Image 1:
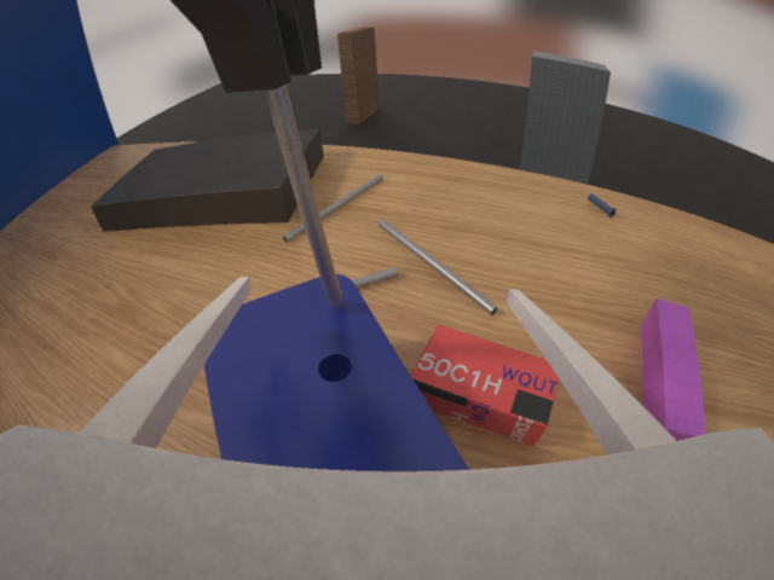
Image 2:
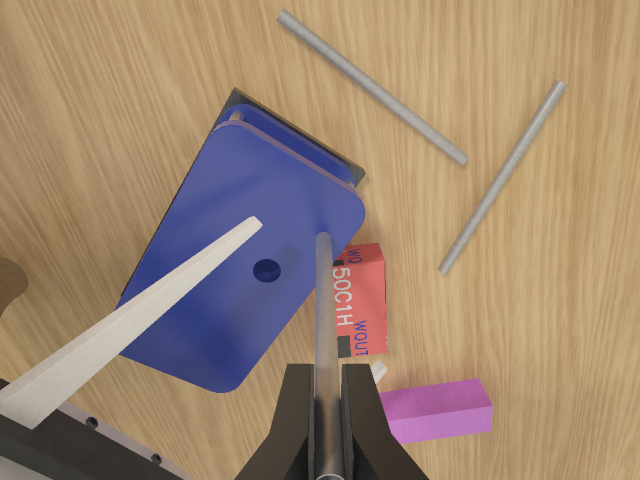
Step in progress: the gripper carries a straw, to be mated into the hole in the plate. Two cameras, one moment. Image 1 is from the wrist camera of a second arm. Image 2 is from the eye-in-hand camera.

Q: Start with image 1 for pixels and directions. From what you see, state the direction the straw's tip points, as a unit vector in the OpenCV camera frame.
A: [0.13, 0.69, 0.71]

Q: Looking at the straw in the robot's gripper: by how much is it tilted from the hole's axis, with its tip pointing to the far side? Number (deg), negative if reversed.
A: 0

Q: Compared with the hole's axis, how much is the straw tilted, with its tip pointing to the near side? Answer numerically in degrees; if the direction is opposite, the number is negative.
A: 0

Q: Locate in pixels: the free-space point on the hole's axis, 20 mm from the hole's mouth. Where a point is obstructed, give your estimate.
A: (324, 328)

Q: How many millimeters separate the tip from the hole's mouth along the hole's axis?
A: 3.1 mm

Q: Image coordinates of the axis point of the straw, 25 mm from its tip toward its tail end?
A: (320, 250)

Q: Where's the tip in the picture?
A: (336, 301)

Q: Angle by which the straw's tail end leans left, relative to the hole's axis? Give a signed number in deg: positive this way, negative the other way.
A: +4

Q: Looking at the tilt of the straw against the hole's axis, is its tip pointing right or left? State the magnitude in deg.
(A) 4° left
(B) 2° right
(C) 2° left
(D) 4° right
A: D

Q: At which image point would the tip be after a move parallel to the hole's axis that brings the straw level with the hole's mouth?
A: (337, 307)

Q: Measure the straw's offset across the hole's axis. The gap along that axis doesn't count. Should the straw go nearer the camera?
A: Yes

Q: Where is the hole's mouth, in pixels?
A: (334, 367)

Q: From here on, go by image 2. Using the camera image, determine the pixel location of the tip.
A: (323, 238)

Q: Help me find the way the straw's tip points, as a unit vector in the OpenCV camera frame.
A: [0.00, -0.42, 0.91]

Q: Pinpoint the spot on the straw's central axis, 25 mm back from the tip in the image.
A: (324, 270)

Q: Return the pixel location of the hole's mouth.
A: (266, 271)

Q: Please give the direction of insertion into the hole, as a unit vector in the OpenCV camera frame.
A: [-0.06, -0.47, 0.88]

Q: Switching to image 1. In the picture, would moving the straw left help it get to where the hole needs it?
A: Yes

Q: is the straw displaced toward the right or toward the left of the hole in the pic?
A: toward the right

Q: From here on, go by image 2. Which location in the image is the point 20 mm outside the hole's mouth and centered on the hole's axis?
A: (264, 299)

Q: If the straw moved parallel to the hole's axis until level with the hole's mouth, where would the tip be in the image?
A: (323, 234)
